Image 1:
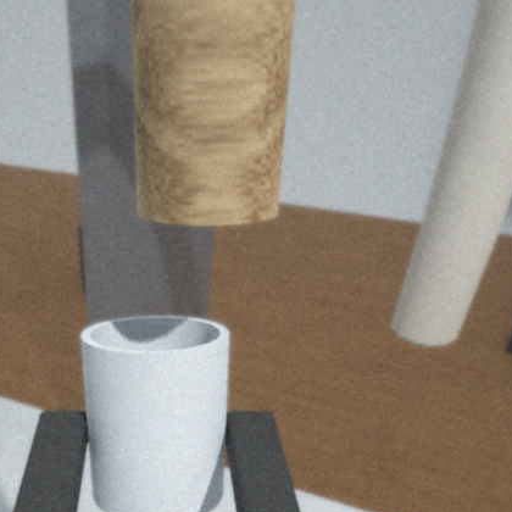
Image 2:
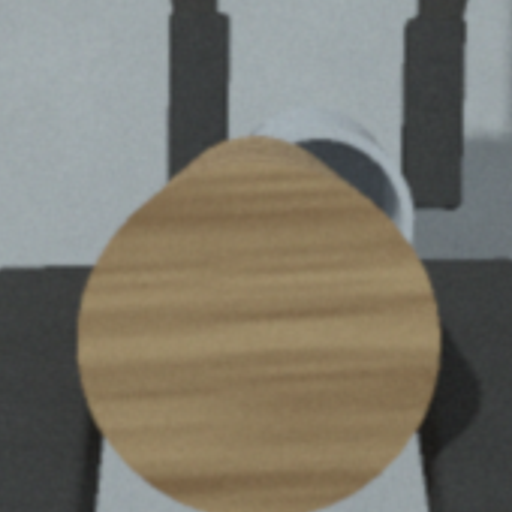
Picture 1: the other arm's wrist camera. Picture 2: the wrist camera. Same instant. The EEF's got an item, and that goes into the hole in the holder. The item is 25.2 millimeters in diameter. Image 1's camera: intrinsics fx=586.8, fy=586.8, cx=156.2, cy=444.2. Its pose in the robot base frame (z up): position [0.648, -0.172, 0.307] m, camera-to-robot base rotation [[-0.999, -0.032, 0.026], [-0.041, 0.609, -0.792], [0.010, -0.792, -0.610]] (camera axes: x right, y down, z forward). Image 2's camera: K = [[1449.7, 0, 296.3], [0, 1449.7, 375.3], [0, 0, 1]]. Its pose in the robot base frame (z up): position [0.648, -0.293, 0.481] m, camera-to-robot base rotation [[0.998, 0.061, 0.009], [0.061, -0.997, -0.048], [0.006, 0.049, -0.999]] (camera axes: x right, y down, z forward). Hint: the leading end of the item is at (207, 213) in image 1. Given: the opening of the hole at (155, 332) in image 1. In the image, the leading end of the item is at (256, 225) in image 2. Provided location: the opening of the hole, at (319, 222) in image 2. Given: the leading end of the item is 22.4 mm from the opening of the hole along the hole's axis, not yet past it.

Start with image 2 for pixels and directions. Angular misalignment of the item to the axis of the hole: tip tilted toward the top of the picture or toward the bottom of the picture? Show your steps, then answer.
Tip at (256, 225)
50 mm back along its center line: (257, 262)
If it were straight, that would be at (257, 301)
The difference has a component of 38.2 px toward the top of the picture
At about 9.12 px/mm, that's 38.2 / 9.12 = 4.2 mm
Its rear end leans asin(4.2 / 50) = 5° that way, so its tip points toward the bottom of the picture
=> Down
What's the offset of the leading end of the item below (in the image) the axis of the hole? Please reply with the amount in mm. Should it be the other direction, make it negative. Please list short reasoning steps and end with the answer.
Tip at (256, 225), hole at (319, 222)
Gap along the axis ≈ 22.4 mm
Pushed straight in, it lands at (256, 202)
Its miss has a component of 20.2 px toward the top of the picture
Scale that way ≈ 6.35 px/mm
Offset = 20.2 / 6.35 = 3.2 mm
=> -3.2
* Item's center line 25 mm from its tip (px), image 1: (211, 46)
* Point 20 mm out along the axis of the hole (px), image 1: (153, 227)
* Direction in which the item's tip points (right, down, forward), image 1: [0.02, 0.87, 0.50]
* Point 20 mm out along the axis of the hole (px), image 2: (324, 244)
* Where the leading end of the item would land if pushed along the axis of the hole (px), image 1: (204, 335)
